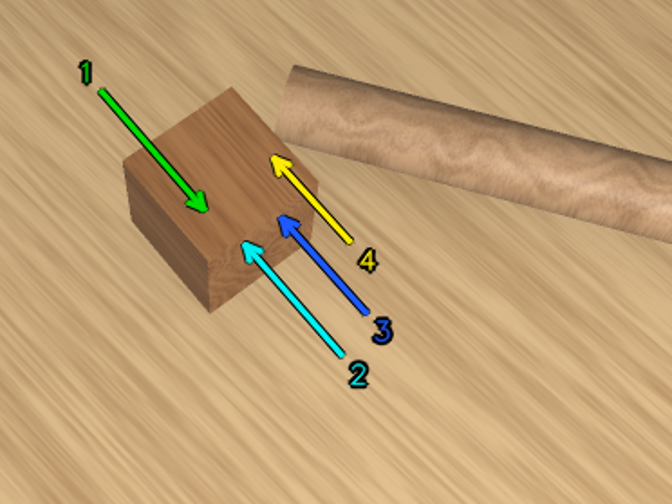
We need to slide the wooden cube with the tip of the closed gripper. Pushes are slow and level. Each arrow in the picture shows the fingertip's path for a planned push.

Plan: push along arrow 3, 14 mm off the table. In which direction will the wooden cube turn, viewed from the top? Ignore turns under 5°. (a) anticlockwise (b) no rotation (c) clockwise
a
